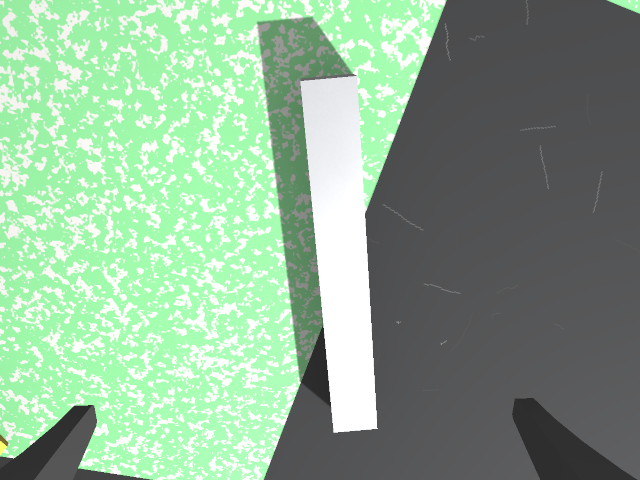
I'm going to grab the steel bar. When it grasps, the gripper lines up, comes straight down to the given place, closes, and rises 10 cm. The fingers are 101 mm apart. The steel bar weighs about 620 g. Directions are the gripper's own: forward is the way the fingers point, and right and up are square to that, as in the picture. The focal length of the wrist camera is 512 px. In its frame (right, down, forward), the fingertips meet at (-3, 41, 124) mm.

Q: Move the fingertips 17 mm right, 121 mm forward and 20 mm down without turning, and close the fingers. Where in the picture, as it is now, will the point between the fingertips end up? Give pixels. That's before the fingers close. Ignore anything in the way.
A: (341, 277)

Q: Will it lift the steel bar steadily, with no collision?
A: Yes

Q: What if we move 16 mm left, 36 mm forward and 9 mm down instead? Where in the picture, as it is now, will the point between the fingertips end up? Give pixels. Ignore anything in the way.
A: (255, 358)

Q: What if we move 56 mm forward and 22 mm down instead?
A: (306, 357)

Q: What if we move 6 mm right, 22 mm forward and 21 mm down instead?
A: (328, 417)

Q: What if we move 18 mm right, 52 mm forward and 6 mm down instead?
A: (357, 321)

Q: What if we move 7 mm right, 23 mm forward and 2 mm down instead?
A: (330, 361)

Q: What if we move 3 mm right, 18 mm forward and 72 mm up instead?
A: (318, 96)

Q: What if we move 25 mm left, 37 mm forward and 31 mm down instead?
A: (232, 413)
